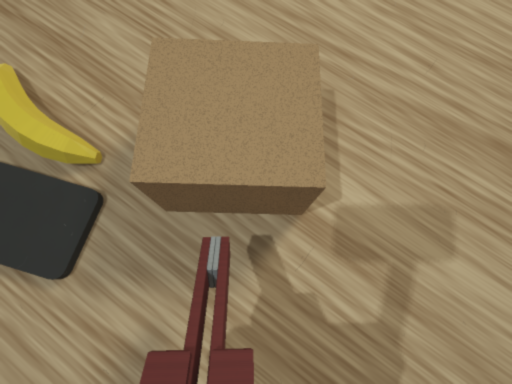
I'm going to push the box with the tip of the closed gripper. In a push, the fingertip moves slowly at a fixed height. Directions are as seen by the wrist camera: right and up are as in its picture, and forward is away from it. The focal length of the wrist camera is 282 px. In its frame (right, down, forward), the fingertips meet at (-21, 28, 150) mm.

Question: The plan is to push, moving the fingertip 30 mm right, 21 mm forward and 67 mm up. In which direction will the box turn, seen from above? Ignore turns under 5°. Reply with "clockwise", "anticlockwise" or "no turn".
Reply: anticlockwise
